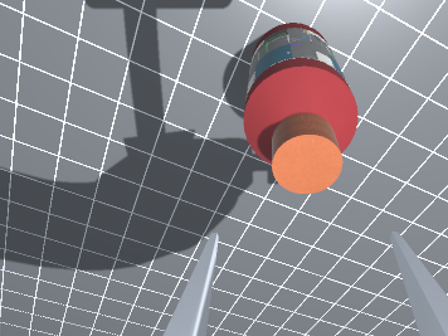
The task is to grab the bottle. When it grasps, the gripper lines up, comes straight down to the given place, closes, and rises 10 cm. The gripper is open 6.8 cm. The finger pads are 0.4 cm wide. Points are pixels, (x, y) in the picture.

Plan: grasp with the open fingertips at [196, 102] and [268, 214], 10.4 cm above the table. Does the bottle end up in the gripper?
No.
